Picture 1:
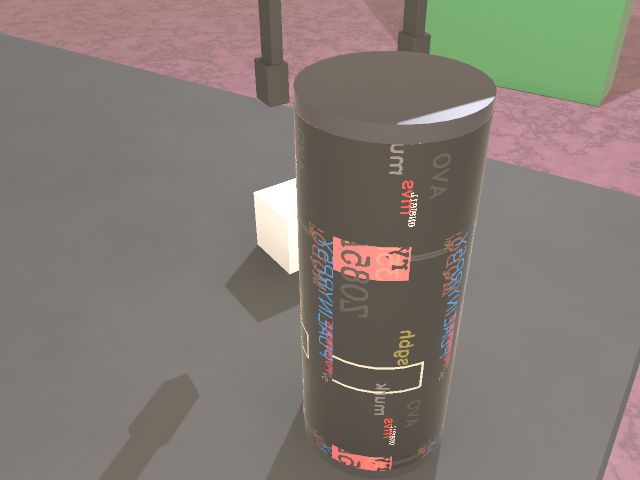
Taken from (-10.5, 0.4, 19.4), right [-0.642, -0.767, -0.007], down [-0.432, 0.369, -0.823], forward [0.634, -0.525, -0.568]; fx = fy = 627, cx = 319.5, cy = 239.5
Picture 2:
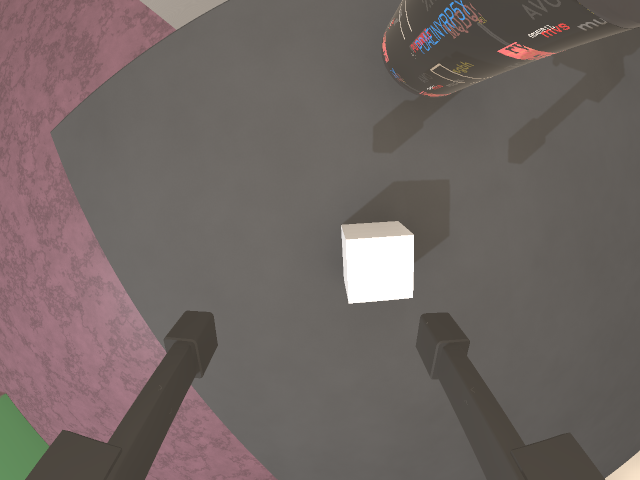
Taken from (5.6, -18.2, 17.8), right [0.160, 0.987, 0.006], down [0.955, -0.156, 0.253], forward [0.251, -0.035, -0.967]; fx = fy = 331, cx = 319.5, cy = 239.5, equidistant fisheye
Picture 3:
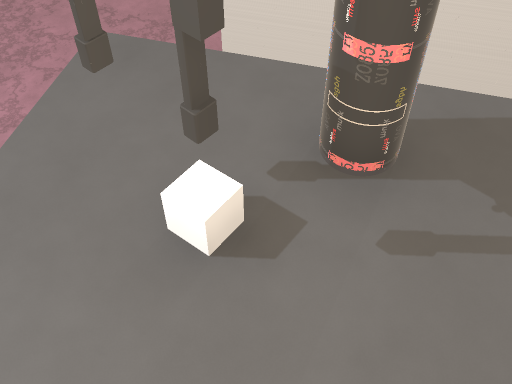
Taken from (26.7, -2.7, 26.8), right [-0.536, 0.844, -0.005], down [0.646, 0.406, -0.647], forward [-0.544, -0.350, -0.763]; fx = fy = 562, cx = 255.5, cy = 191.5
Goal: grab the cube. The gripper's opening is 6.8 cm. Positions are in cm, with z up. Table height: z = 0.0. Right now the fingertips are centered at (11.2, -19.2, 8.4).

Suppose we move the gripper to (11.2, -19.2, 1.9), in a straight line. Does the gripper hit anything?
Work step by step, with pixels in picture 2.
Path of the gripper's tip: (316, 333) to (317, 267)
Height above the table: 8.4 cm to 1.9 cm
After 5.2 cm, a finger hits the cube at (389, 289).
Answer: Yes.

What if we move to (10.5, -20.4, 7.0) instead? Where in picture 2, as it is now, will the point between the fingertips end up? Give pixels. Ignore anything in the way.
(281, 302)

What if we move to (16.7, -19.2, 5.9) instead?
(336, 402)

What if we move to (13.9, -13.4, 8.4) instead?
(478, 364)

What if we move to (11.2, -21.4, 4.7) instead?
(267, 296)

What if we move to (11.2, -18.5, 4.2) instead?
(332, 282)

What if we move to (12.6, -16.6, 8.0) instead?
(394, 350)

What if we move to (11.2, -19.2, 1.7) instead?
(317, 268)

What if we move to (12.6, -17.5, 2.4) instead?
(353, 292)
